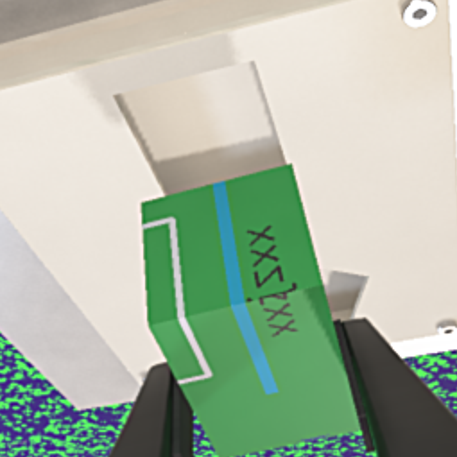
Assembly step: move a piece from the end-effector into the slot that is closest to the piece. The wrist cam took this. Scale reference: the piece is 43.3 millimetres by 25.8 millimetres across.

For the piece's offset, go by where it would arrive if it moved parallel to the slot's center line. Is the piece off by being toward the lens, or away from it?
Toward the lens, 1.0 mm.
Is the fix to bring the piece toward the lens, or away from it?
Away from the lens, 1.0 mm.
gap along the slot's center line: 28.0 mm
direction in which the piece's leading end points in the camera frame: [-0.08, -0.70, 0.71]
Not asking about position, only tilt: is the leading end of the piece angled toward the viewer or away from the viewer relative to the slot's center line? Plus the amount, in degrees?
away, 7°
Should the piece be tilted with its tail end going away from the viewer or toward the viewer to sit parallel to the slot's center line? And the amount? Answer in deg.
away, 7°
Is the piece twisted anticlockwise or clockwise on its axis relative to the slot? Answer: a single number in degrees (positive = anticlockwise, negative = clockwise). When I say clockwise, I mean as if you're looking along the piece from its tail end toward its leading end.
-1
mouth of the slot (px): (213, 154)
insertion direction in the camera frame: [-0.03, -0.78, 0.62]
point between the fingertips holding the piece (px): (260, 354)
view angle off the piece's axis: 50°
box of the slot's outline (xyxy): [112, 60, 299, 228]
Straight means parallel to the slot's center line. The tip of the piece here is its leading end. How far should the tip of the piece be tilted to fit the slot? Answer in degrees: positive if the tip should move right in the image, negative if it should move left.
+3°
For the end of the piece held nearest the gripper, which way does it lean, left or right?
right
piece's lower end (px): (244, 263)
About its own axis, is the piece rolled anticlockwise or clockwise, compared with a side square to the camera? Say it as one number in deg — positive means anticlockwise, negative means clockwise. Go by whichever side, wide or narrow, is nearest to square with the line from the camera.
+7
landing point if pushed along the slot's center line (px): (233, 149)
